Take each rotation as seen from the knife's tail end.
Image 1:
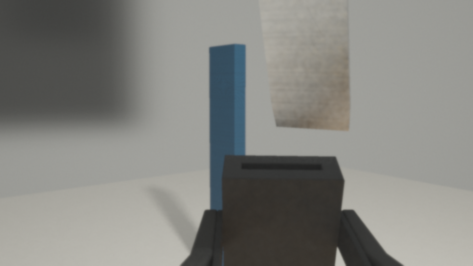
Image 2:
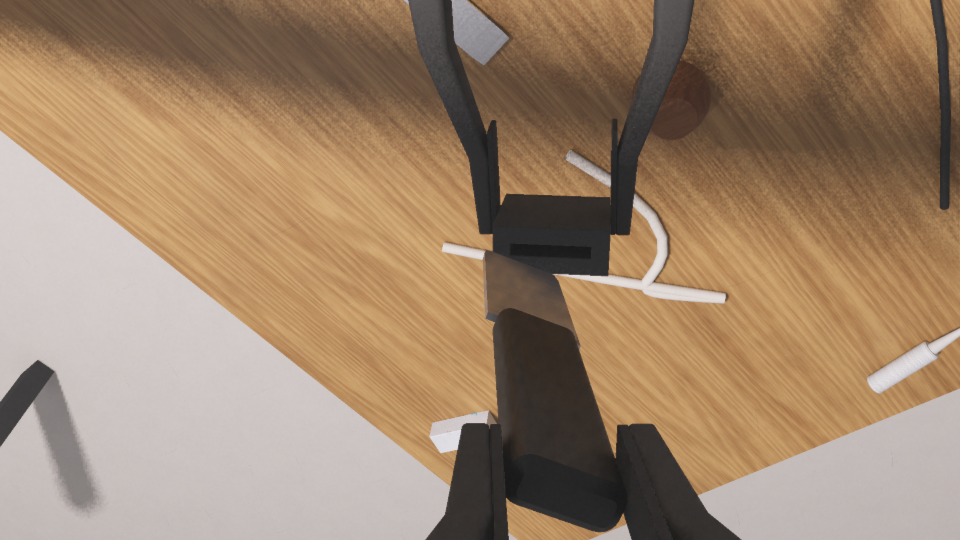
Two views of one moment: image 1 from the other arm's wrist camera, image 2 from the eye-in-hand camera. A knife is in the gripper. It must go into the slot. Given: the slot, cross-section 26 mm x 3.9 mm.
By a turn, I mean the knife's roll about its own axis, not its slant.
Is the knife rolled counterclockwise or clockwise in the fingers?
clockwise
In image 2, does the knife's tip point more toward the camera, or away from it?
away
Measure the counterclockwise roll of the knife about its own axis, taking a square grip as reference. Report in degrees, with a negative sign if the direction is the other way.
-21
